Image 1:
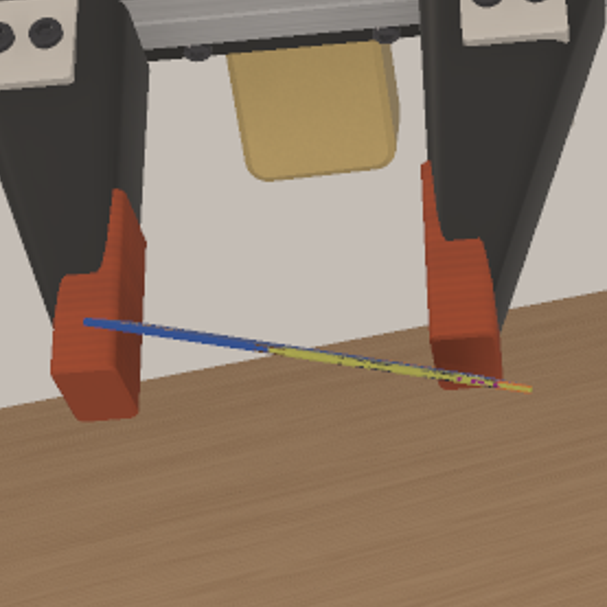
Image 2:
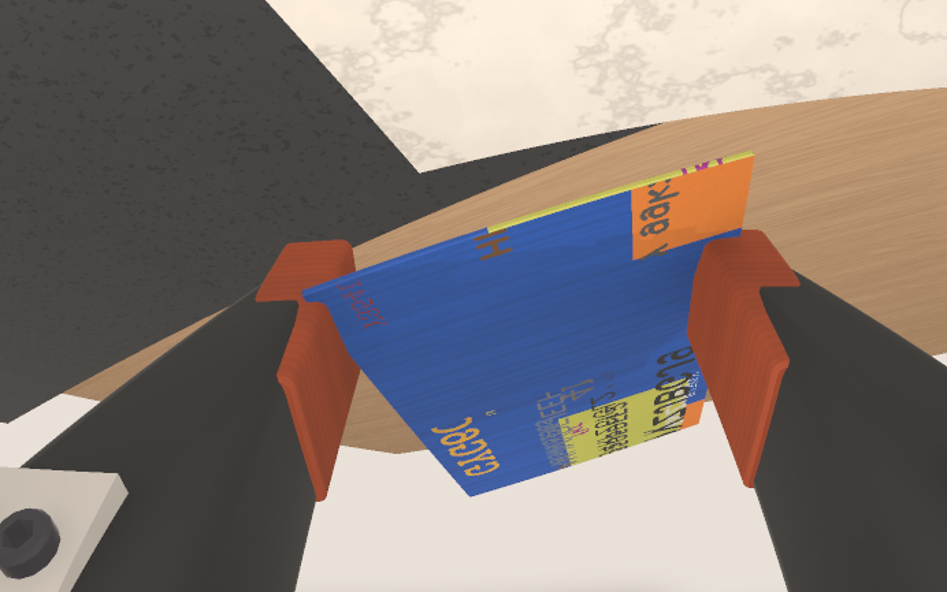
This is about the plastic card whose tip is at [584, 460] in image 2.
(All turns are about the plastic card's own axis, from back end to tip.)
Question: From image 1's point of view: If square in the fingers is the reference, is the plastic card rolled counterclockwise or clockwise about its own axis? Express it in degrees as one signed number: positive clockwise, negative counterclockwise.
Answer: 13.7

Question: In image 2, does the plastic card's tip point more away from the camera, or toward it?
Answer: Away
